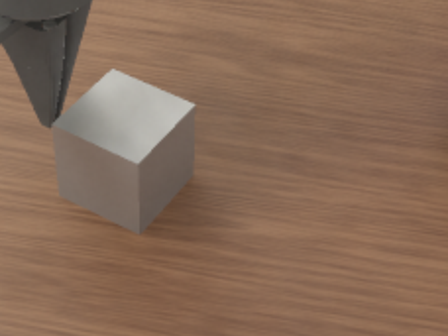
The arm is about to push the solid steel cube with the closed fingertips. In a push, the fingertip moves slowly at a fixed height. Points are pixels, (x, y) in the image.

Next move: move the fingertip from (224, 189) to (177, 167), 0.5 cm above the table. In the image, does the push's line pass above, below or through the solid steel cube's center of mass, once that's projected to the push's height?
Above it

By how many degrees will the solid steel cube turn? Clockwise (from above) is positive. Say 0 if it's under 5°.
-19
